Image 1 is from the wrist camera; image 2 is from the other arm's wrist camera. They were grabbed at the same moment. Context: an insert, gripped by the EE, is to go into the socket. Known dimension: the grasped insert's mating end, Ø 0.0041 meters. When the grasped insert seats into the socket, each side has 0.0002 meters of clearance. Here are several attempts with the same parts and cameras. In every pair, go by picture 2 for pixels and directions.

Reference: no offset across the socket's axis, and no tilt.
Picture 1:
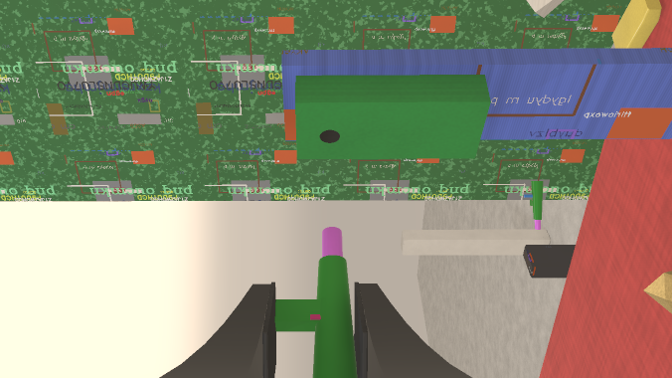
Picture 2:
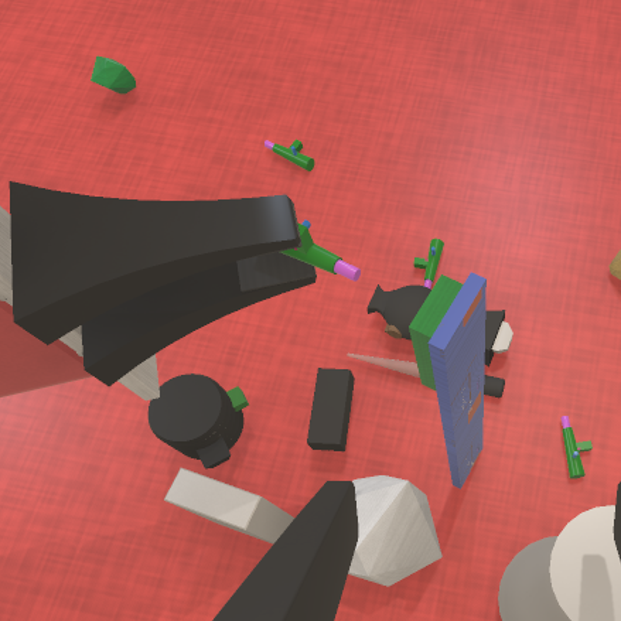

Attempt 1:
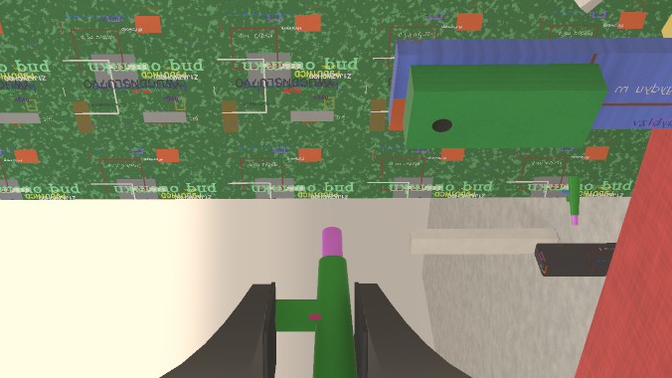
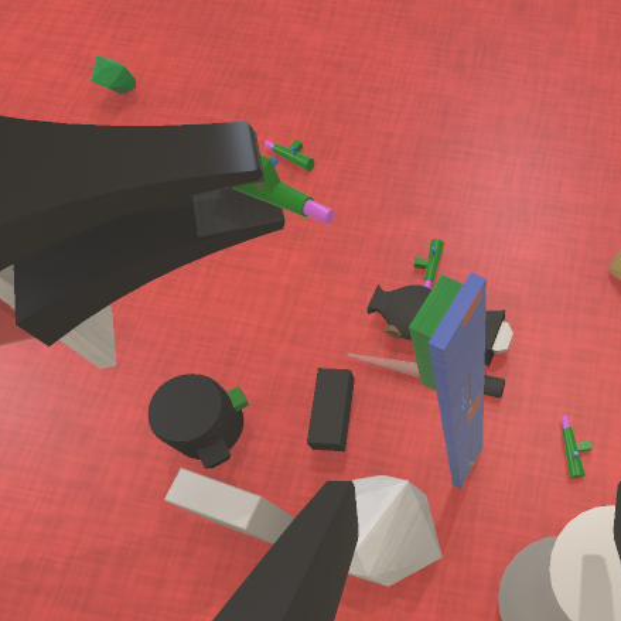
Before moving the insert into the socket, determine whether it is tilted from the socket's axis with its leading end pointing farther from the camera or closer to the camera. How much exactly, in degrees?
0 degrees

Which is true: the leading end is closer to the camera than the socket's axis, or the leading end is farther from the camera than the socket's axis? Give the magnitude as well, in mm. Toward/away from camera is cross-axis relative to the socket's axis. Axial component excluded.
closer, 22.7 mm
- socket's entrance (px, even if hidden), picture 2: (429, 309)

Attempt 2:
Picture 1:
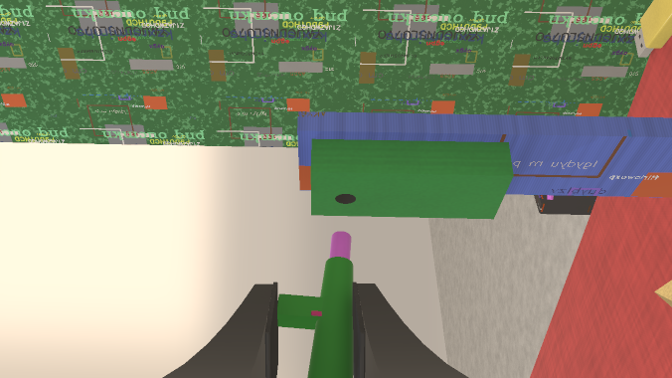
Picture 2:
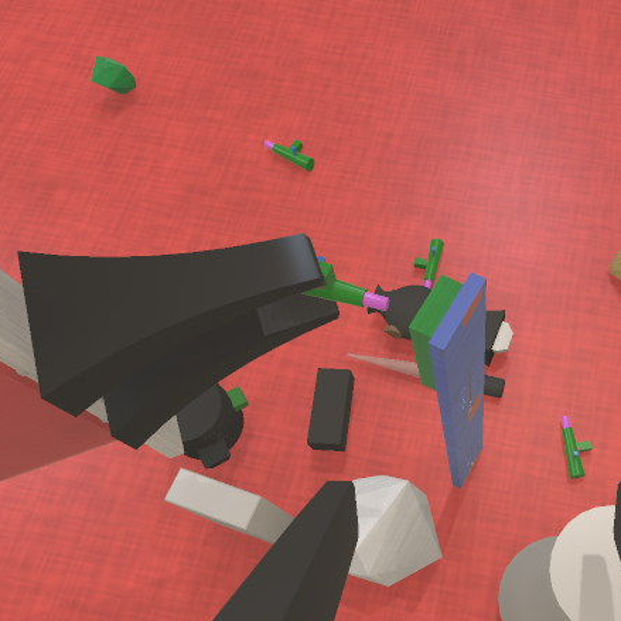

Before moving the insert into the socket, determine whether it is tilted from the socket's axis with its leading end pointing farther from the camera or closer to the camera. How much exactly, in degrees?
farther, 8 degrees

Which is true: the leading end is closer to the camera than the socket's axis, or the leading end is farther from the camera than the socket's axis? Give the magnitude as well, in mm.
closer, 3.0 mm
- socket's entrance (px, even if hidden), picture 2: (429, 309)
